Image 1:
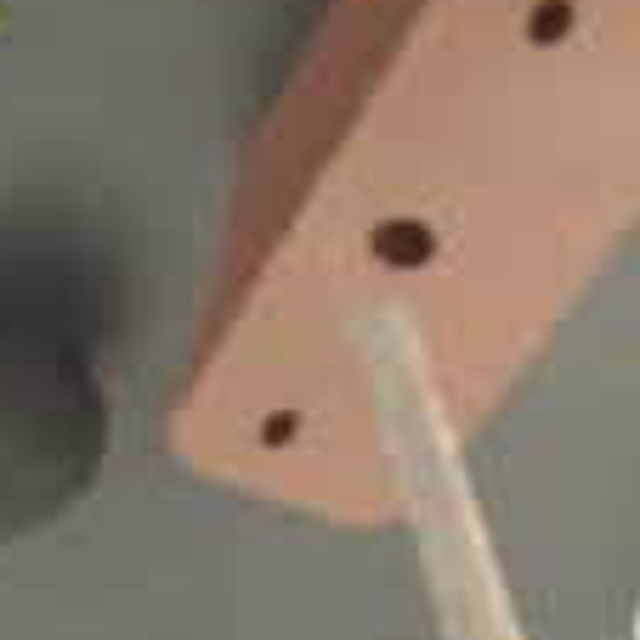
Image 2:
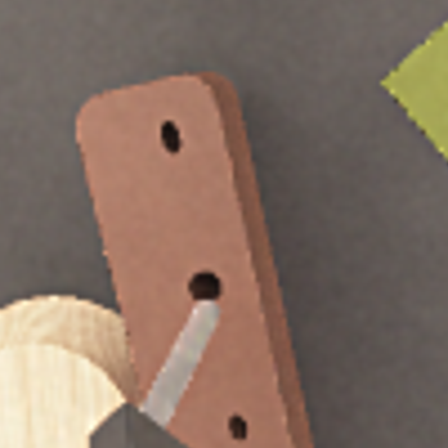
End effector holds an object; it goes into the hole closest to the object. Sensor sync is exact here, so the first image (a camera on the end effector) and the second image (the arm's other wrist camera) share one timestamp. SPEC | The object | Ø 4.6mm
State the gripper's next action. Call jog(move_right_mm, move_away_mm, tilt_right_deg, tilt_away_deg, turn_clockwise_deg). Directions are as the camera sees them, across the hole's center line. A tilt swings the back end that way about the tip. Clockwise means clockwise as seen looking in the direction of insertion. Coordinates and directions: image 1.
jog(0.7, 2.3, -15, 10, 0)
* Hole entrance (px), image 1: x=402, y=244
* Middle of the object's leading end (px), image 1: x=382, y=320
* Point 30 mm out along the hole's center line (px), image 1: x=364, y=501
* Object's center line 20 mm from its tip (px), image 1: x=431, y=475
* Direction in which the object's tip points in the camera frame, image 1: [-0.32, -0.51, 0.80]
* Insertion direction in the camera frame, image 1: [-0.03, -0.63, 0.77]
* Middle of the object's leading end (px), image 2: x=207, y=311
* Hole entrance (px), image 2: x=205, y=287
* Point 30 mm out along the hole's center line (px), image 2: x=183, y=326
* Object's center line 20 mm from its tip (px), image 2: x=176, y=372
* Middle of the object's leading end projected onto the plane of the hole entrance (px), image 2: x=215, y=296
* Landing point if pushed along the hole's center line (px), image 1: x=396, y=223

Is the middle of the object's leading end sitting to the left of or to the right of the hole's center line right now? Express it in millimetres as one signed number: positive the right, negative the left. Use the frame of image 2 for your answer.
1.9
